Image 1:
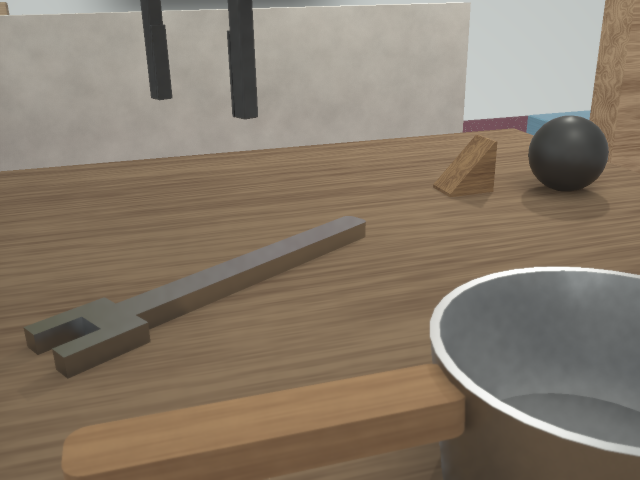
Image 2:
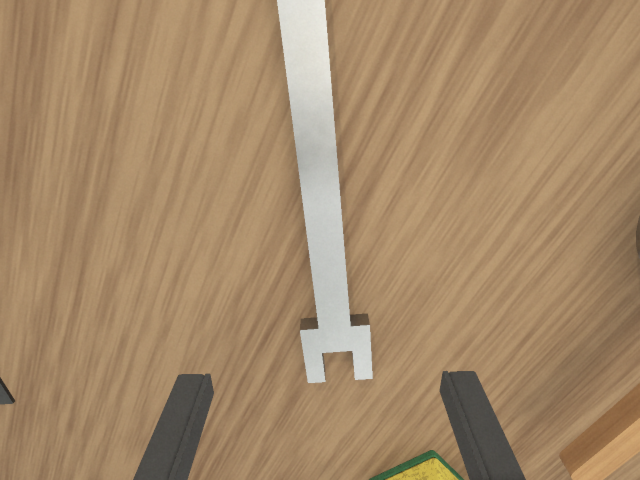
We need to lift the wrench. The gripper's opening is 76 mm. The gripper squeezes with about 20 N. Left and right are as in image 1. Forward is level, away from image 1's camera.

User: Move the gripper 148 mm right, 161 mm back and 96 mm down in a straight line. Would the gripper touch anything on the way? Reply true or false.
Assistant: true
